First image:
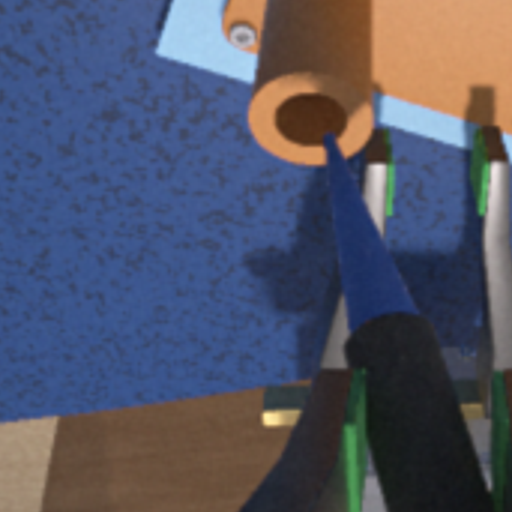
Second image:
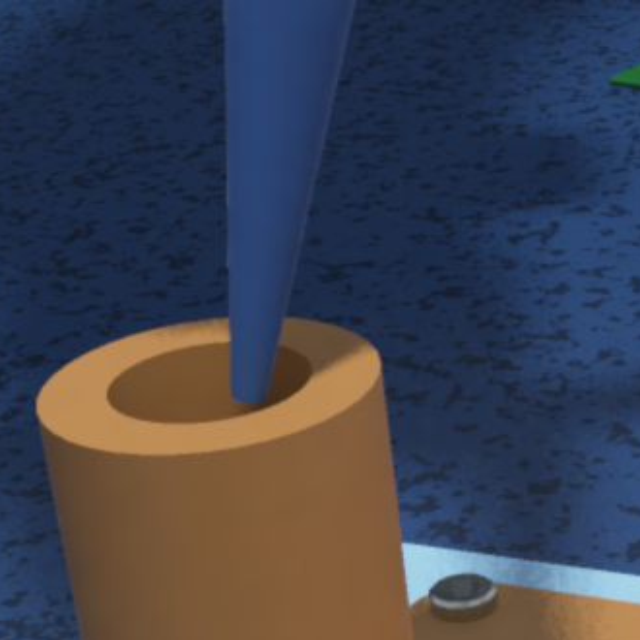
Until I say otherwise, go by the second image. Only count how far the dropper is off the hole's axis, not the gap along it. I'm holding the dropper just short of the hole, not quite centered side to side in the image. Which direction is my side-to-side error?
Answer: Rightward.
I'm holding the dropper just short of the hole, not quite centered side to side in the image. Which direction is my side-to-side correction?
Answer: Leftward.
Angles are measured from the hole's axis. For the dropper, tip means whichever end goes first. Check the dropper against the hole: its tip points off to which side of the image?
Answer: Left
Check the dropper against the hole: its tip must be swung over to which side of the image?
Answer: Right
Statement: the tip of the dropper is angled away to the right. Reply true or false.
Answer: false
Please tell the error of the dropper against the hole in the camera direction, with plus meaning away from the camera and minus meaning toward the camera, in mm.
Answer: -4.2 mm
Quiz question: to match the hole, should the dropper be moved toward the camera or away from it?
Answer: Away from it
